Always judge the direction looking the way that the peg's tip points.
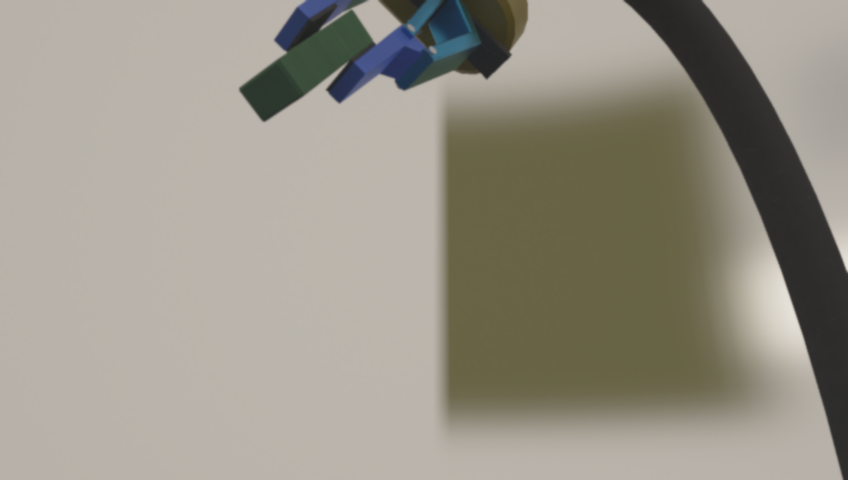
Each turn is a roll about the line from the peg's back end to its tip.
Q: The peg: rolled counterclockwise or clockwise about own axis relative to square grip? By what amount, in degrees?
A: counterclockwise, 13°
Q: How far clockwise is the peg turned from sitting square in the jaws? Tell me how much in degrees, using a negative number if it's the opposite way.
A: -13
